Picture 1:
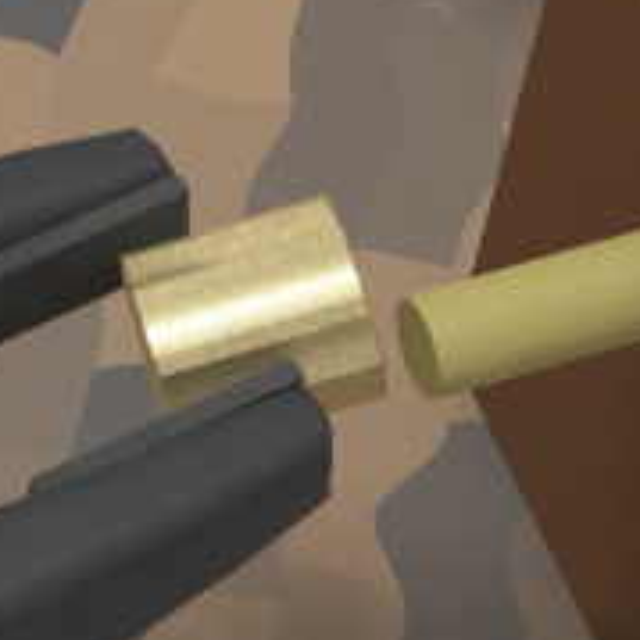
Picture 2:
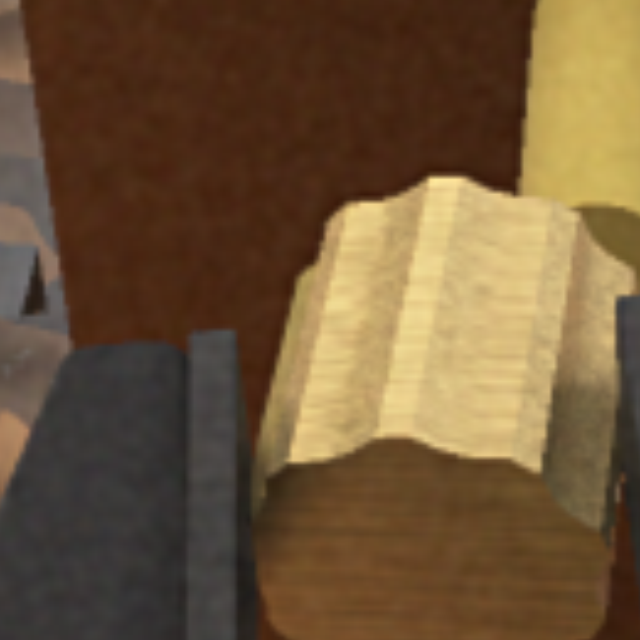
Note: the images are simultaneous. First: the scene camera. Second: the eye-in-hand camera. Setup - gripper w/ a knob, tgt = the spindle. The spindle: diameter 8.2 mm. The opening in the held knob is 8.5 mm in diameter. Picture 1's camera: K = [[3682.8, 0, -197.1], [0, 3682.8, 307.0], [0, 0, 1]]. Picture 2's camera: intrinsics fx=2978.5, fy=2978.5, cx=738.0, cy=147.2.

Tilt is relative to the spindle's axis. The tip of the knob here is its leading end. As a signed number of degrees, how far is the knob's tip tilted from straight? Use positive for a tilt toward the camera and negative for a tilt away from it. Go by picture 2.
+11°

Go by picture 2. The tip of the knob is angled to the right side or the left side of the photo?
It is angled to the right side.

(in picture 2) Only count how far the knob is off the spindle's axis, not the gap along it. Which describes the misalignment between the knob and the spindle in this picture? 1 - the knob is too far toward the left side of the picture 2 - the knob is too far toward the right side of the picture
1

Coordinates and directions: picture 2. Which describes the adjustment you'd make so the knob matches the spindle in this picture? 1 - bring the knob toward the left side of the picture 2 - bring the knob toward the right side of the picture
2
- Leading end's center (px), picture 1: (355, 294)
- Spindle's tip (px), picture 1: (417, 348)
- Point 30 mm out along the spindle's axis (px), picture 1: (52, 453)
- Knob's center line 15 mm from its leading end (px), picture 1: (170, 350)
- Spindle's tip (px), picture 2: (597, 275)
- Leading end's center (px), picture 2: (472, 303)
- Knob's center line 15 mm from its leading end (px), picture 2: (429, 539)
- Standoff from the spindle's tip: 2.8 mm
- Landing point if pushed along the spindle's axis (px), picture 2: (475, 271)
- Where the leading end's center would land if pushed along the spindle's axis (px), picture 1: (388, 285)
